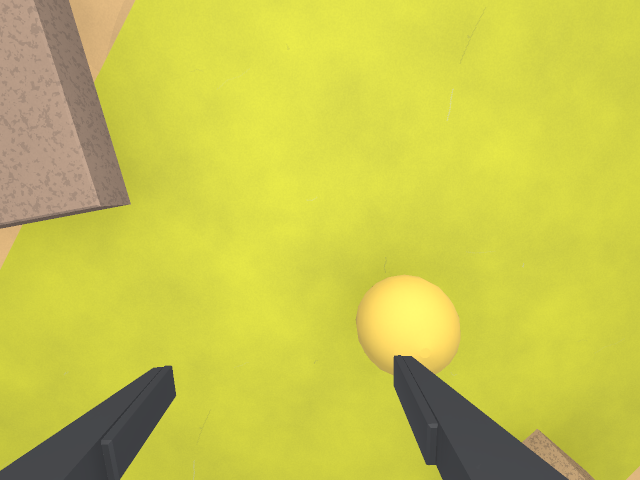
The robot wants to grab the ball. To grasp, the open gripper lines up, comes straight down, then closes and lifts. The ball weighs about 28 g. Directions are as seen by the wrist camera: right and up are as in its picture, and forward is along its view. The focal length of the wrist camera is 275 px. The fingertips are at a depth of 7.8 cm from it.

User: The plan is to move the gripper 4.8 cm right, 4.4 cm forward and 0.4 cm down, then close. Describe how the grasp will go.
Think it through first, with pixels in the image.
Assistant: Open fingertips: [336, 339] and [474, 333]
Their height above the table: 2.5 cm
Way in: clear.
The fingers overlap it by 2.0 cm from their tips.
Width at the pads: 4.3 cm
Once gripped, the pads press on it about 10° from head-on.
Weight: about 28 g
Center of mass: [405, 324], 0.4 cm horizontally from the middle of where it's gripped
The pads can hold that.
Answer: It's held firmly, and lifts cleanly.

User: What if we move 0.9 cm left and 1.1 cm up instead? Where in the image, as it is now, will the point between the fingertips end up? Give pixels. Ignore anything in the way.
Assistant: [253, 336]

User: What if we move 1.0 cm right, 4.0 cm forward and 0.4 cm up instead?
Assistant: [320, 320]
